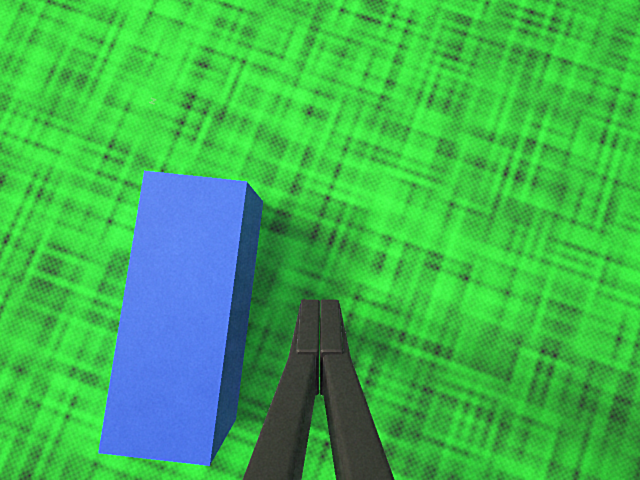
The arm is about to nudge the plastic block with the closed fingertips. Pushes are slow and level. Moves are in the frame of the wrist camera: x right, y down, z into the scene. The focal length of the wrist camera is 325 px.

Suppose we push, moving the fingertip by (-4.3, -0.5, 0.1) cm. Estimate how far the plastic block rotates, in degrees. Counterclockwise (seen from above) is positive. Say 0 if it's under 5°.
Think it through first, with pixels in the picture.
The push goes from (319, 319) to (209, 306).
In the picture, it goes mostly left.
The center of mass is at (194, 306).
The push's line passes through the center of mass.
Pushing left, through the center of mass, slides it with almost no turn.
Answer: 0

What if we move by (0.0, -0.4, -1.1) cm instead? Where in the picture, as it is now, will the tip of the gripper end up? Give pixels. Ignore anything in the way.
(319, 315)

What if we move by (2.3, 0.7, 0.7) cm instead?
(376, 331)

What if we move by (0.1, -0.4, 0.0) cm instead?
(323, 309)

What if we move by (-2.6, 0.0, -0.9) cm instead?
(249, 325)

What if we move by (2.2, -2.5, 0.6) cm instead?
(373, 255)
